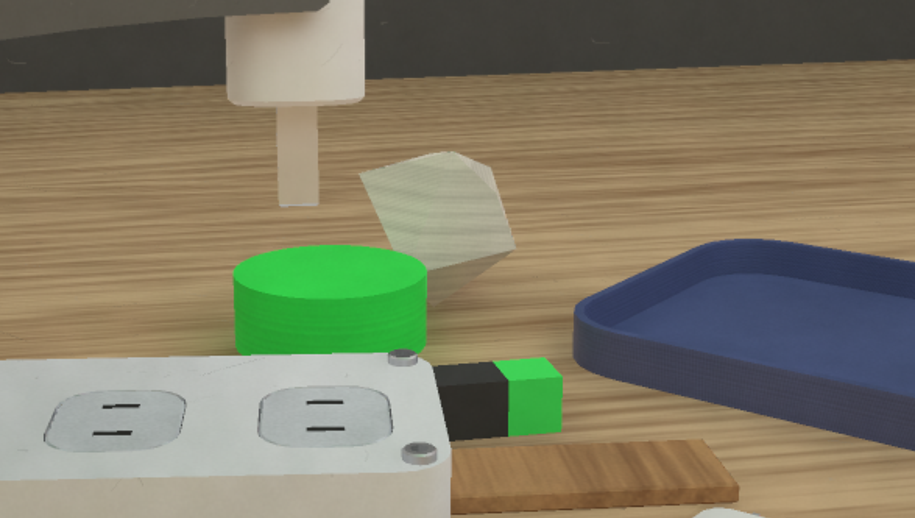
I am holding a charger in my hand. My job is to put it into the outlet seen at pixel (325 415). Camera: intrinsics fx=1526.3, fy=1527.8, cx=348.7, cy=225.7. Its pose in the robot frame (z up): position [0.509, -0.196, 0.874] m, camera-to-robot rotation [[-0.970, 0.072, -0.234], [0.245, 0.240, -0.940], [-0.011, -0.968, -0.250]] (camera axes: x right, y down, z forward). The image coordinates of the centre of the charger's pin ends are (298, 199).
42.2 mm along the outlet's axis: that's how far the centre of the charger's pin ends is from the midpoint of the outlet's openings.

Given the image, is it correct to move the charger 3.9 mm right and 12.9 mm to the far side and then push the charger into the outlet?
Not yet. Tilt the charger's top 5.0 degrees to the near side, pivoting on its tip. Then make that move, and guide it straight in.
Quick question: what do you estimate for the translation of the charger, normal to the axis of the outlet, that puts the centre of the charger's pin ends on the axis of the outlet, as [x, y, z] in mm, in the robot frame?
[-6.6, -11.8, 0.0]
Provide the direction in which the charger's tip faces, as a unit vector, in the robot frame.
[0.02, 0.09, -1.00]
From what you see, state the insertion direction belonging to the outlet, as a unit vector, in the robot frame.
[0.00, 0.00, -1.00]
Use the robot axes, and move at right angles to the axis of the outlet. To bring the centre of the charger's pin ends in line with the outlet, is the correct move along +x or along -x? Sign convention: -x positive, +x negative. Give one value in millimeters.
6.6
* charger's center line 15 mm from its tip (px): (296, 106)
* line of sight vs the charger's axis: 81.6 degrees
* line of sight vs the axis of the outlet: 68.5 degrees
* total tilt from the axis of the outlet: 5.0 degrees
